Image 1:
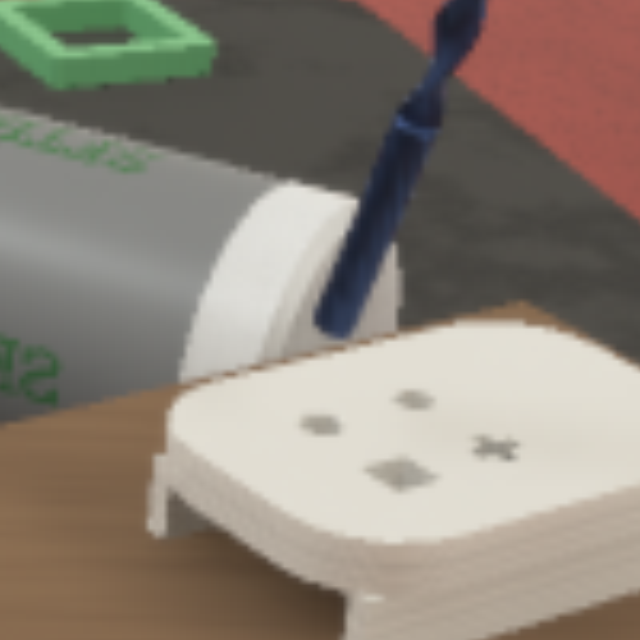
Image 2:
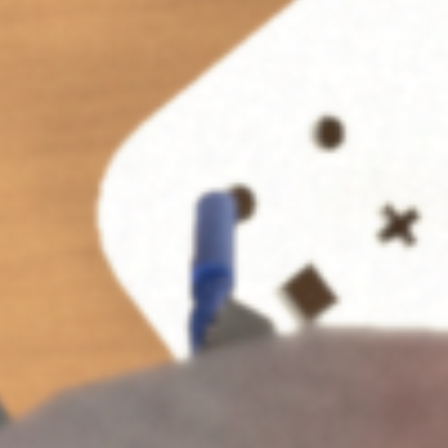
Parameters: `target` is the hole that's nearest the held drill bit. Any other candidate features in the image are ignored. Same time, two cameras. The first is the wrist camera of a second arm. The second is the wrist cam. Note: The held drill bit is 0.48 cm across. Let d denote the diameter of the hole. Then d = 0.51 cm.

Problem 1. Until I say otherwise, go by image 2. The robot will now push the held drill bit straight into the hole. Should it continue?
No. Tilt the held drill bit's back end 12° to the left and 13° toward the top of the picture, pivoting on its leading end. Then push it straight in.
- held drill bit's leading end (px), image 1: [332, 326]
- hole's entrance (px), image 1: [321, 424]
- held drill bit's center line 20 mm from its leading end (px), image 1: [394, 177]
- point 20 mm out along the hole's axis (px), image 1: [342, 251]
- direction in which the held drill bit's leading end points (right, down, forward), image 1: [-0.29, 0.70, 0.66]
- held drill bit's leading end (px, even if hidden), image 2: [214, 208]
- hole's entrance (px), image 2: [237, 203]
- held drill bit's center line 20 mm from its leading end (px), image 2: [212, 263]
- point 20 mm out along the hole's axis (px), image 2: [197, 212]
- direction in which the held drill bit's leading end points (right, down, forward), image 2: [0.03, -0.34, 0.94]
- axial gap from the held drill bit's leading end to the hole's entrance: 11 mm
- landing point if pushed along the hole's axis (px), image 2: [236, 203]
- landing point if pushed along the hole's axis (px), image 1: [320, 423]
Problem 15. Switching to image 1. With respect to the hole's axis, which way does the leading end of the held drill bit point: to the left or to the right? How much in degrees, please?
13° left
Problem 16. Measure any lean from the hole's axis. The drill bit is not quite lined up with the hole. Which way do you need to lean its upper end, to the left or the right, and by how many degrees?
To the left, 13°
